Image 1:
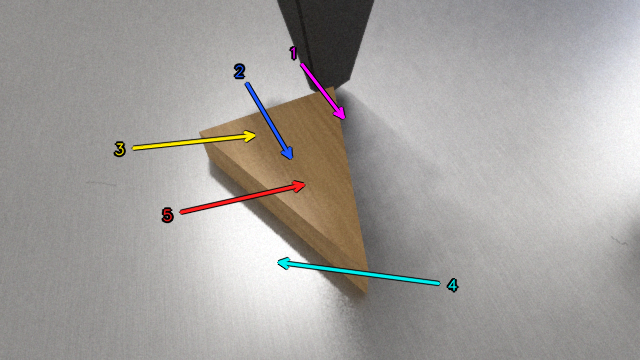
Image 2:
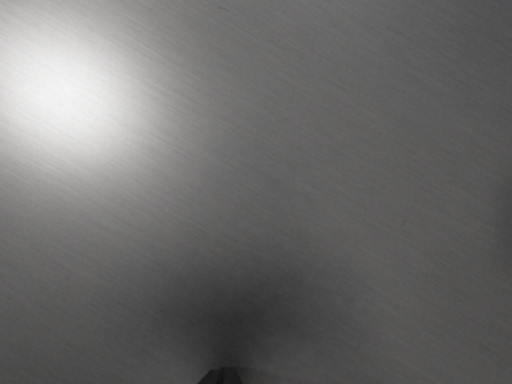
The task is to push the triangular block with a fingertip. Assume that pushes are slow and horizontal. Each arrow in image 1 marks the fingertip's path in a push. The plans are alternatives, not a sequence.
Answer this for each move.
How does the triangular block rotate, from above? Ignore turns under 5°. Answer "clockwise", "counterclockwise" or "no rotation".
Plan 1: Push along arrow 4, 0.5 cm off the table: clockwise
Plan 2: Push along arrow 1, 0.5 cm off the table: clockwise
